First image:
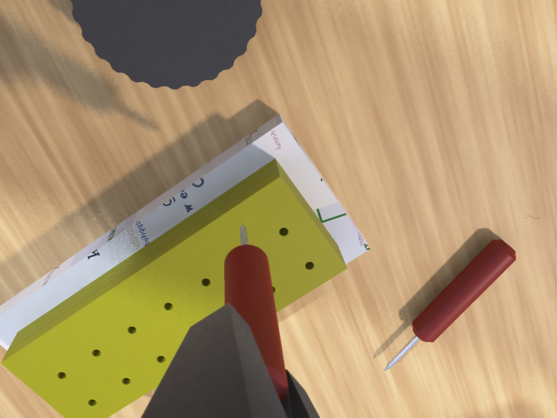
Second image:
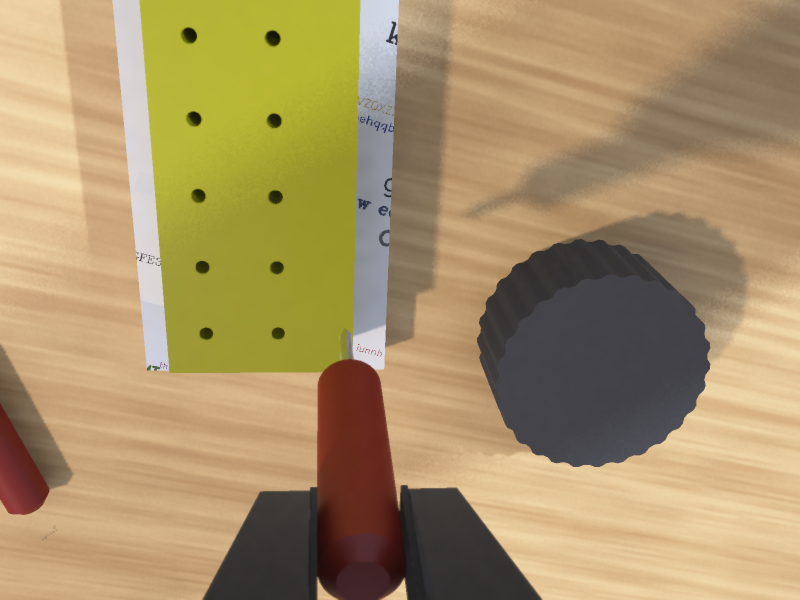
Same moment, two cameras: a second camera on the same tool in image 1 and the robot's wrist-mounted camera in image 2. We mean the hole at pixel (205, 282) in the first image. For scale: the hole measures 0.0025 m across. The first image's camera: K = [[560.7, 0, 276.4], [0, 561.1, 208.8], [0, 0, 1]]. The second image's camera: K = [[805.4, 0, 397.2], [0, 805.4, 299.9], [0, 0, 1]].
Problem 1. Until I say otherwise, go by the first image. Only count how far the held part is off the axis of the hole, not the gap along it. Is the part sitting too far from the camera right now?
No
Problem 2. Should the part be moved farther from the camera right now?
Yes
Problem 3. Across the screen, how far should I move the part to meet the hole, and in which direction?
10.0 mm to the left
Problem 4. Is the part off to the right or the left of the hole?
It's off to the right.
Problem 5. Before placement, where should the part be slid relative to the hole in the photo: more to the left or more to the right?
It should be slid more to the left.
